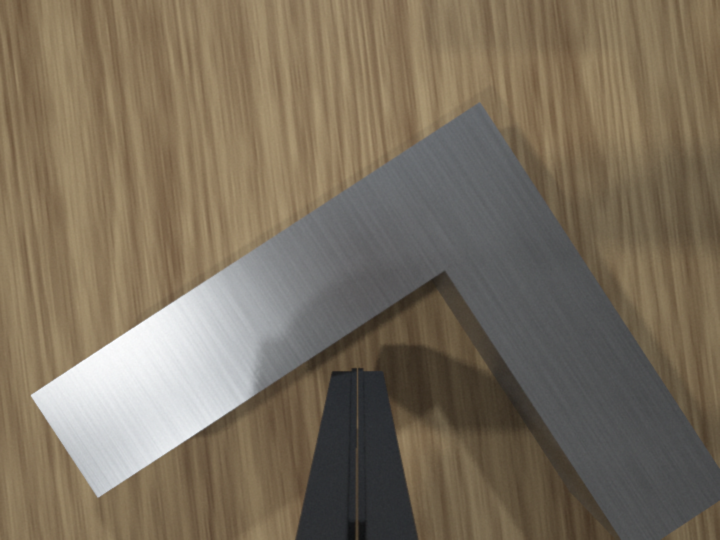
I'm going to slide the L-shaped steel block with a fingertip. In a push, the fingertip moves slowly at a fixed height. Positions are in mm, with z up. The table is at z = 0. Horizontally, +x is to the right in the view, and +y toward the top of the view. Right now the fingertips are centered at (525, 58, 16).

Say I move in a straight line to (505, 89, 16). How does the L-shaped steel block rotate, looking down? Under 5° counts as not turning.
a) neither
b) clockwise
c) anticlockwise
b
